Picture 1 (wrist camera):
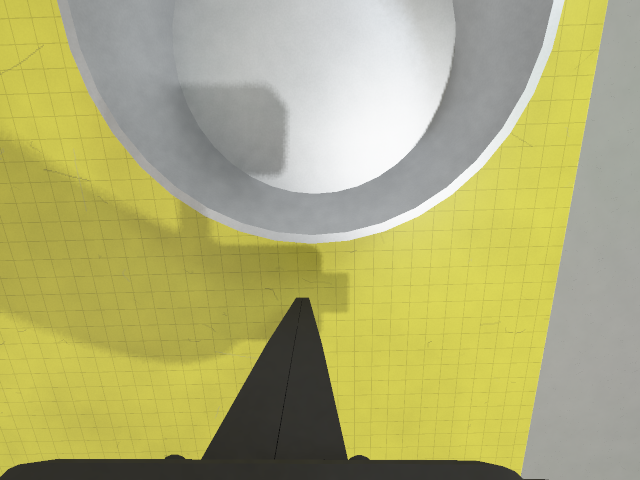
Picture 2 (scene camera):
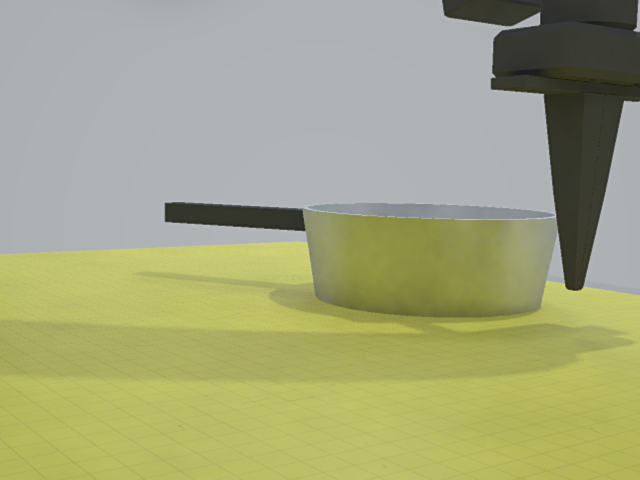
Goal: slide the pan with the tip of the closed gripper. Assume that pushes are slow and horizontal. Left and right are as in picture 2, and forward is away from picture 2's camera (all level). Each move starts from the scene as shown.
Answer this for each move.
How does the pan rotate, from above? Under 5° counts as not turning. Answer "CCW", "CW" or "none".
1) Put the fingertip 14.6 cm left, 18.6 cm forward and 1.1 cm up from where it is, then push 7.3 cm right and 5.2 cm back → CW
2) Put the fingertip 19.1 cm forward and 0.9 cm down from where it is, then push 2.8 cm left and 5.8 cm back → CW
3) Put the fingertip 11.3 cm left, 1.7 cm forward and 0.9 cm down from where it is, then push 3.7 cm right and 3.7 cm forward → CCW
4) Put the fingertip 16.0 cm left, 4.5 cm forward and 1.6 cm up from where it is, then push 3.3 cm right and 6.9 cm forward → CW
